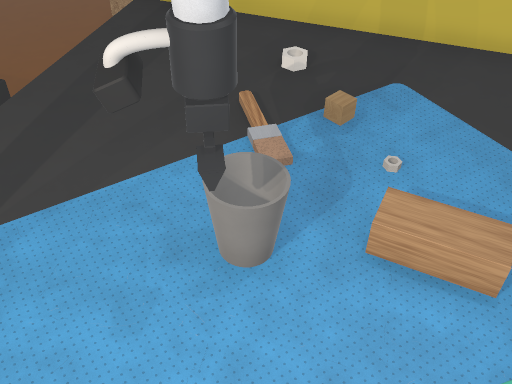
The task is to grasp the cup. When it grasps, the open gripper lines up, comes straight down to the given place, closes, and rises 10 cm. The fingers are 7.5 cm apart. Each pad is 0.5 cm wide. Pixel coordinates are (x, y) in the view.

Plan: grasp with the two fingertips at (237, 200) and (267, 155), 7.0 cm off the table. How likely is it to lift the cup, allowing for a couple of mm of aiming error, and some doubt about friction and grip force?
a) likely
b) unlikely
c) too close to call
a
